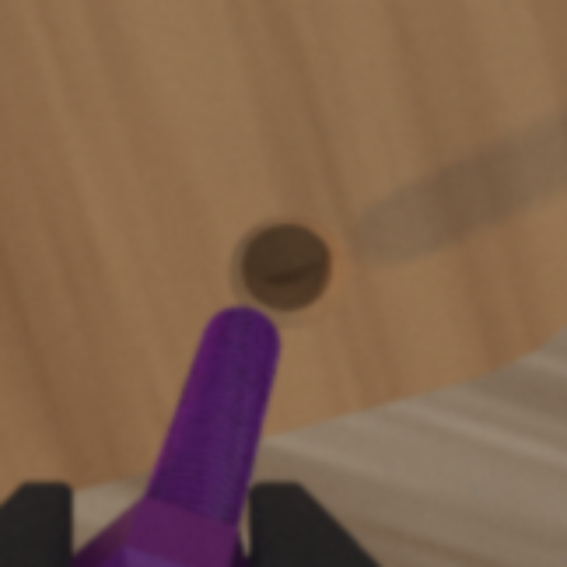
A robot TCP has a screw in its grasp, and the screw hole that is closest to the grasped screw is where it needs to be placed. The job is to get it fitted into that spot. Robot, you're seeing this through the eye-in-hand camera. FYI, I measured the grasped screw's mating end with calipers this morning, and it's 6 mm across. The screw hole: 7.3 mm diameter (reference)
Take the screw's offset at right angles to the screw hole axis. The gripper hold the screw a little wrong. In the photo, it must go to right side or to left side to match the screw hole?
Right side
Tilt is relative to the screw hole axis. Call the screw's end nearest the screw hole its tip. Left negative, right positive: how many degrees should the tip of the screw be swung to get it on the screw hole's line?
-11°
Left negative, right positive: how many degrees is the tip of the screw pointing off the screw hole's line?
11°
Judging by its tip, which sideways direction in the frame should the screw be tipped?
Left
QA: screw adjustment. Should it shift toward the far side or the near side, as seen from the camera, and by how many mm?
Near side, 1.5 mm
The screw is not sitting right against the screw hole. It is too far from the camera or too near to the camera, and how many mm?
Too far from the camera, by 1.5 mm.
